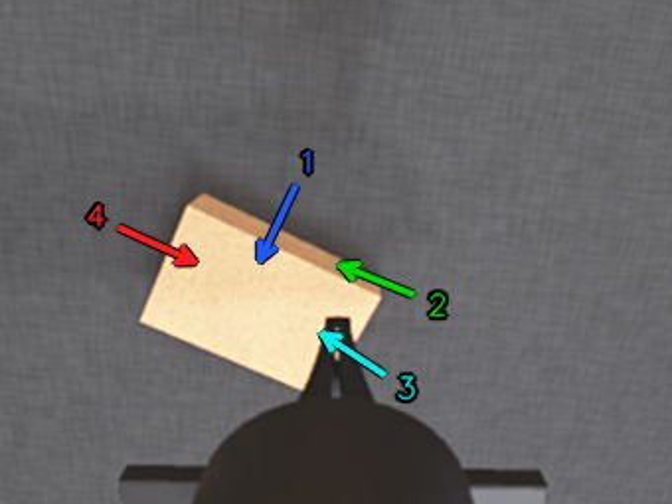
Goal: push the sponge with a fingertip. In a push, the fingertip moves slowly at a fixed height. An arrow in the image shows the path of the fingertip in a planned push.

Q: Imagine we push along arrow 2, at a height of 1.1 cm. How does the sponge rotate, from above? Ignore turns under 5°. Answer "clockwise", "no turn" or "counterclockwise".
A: counterclockwise
